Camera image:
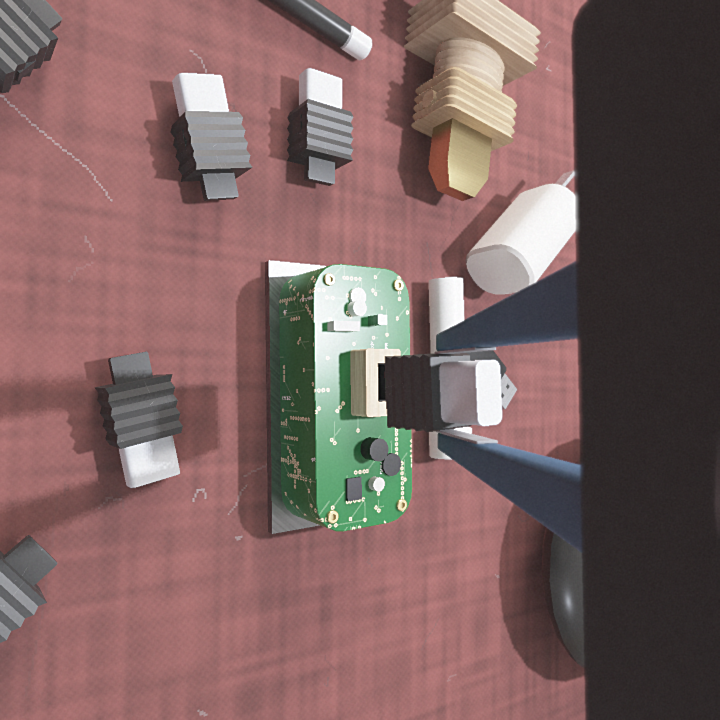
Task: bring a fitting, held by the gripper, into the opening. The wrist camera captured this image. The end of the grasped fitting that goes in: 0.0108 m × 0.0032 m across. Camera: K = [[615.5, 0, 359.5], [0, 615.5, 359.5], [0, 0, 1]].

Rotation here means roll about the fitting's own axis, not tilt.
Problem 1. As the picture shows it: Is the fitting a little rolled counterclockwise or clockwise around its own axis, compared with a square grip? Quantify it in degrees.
2° counterclockwise
